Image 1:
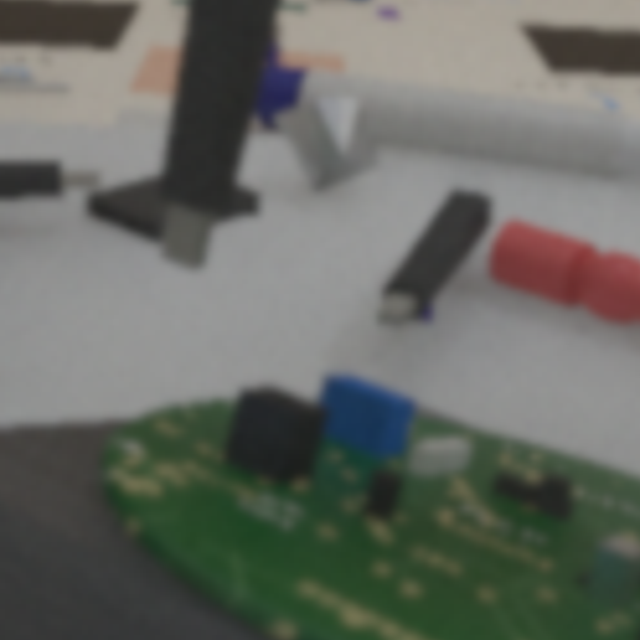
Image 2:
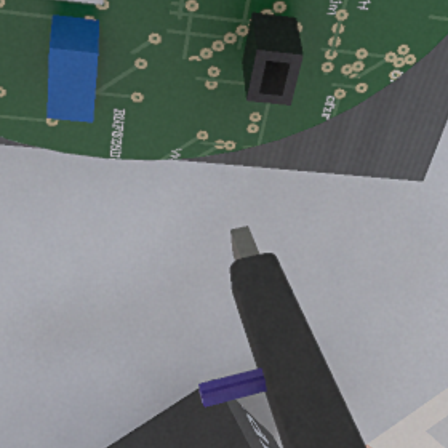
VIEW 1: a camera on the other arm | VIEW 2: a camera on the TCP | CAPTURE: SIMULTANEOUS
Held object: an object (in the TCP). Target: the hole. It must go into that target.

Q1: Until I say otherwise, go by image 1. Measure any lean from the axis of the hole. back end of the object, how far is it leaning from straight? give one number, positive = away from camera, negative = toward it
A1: -11°
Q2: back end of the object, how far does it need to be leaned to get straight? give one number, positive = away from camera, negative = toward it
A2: +11°
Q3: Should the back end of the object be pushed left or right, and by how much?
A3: Right, 2°
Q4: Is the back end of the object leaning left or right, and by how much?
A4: Left, 2°
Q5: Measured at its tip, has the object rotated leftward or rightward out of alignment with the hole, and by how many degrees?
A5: Rightward, 2°
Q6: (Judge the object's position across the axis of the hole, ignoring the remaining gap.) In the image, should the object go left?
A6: No
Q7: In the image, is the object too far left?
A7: Yes
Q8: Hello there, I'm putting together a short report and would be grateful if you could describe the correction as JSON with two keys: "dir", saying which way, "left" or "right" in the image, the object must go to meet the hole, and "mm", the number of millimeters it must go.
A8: {"dir": "right", "mm": 14.6}
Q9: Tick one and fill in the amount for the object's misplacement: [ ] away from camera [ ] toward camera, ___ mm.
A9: Away from camera, 13.9 mm
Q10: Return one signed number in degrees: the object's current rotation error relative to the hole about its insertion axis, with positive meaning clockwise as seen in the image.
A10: -13
